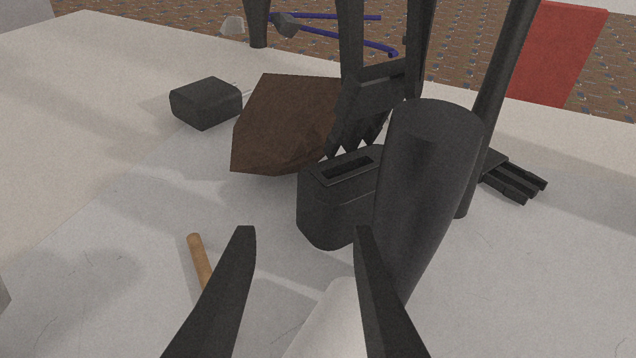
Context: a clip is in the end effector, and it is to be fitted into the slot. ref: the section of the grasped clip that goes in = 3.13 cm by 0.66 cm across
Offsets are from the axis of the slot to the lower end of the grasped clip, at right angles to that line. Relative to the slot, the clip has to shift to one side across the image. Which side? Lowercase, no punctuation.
right
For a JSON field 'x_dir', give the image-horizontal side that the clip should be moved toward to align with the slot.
right
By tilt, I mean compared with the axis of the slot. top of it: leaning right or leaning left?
right
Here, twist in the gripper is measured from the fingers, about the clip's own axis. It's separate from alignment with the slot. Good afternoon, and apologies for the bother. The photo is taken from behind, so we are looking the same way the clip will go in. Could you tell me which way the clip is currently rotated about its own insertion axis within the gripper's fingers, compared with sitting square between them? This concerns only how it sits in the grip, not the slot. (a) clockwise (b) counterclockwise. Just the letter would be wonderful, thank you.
a
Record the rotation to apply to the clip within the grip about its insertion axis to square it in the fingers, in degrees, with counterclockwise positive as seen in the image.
+35°
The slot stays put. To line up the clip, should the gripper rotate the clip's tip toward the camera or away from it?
Rotate the tip 16° toward the camera.
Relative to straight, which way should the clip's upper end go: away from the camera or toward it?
Its upper end should go away from the camera.
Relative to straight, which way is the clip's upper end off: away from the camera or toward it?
Its upper end is off toward the camera.
